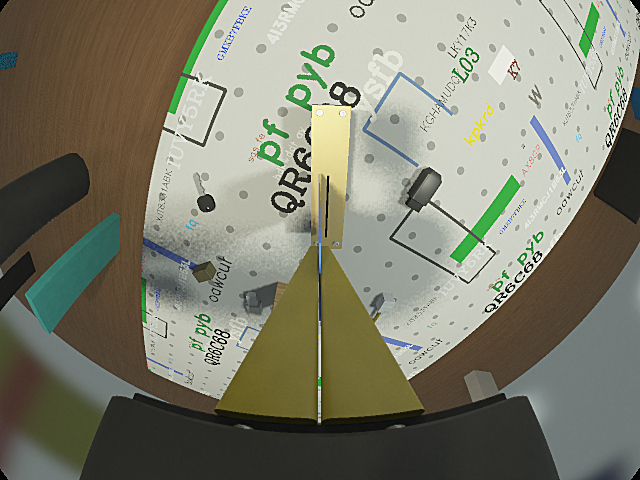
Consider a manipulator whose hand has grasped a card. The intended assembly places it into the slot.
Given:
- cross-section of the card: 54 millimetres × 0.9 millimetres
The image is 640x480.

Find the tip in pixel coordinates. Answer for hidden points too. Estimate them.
(318, 207)

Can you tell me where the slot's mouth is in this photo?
(327, 208)

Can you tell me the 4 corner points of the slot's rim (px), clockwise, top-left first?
(327, 176), (329, 176), (326, 237), (324, 237)

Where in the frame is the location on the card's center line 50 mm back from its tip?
(319, 244)

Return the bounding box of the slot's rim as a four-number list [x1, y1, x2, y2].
[324, 176, 329, 237]

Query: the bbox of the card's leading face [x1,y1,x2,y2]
[318, 175, 319, 234]

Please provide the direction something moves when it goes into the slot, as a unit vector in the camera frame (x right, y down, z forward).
[0.00, -0.52, 0.85]

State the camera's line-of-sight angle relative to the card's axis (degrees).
27°

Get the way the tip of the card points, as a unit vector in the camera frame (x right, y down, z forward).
[-0.01, -0.57, 0.82]

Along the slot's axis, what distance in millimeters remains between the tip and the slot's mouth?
6 mm

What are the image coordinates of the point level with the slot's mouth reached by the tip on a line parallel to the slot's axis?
(318, 204)

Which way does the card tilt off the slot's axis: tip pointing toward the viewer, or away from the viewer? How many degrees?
toward, 3°

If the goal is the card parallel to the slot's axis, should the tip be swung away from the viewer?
yes

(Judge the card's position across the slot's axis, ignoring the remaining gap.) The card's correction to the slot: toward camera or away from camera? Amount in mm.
Away from camera, 4 mm.

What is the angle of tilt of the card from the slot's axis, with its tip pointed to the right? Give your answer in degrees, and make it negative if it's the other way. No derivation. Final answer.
0

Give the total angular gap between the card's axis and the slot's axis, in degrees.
3°
